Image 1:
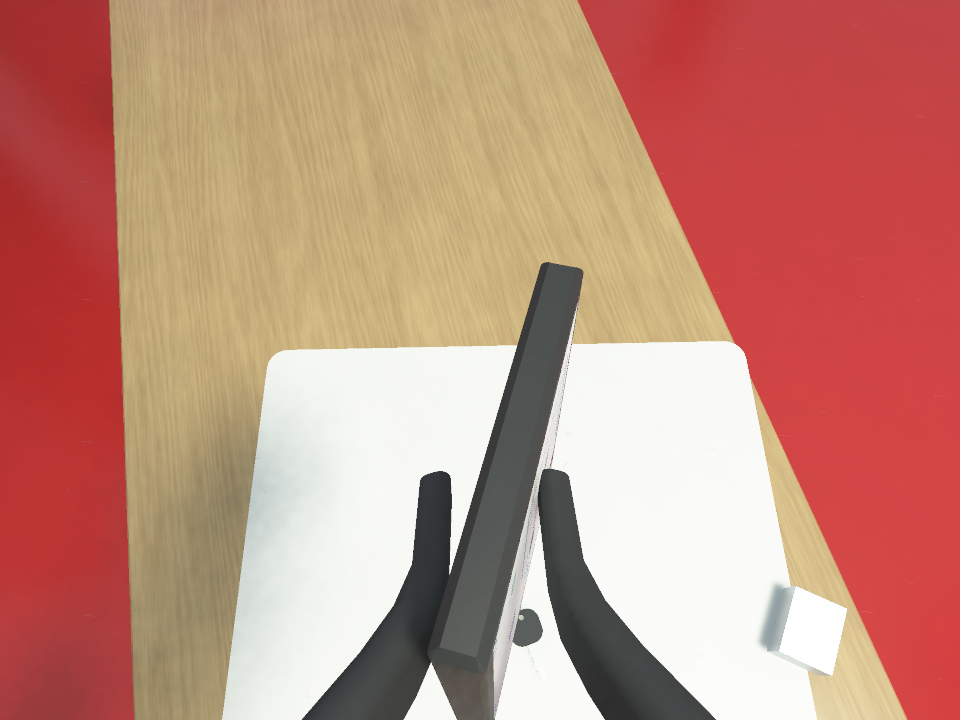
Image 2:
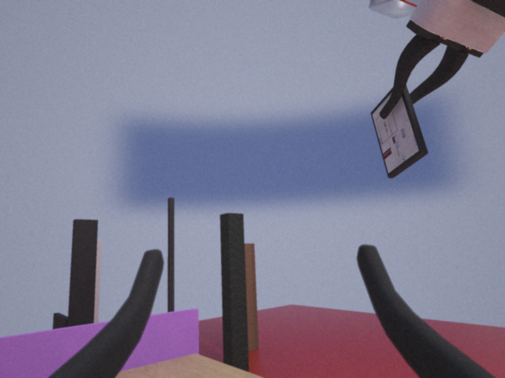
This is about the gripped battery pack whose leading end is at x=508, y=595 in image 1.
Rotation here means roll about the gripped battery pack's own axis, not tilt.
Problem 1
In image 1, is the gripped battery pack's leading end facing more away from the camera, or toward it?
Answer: away

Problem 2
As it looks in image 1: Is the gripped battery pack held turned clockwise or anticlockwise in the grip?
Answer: clockwise

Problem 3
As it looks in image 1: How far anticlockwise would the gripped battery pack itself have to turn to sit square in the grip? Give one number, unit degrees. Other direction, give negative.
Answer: 16
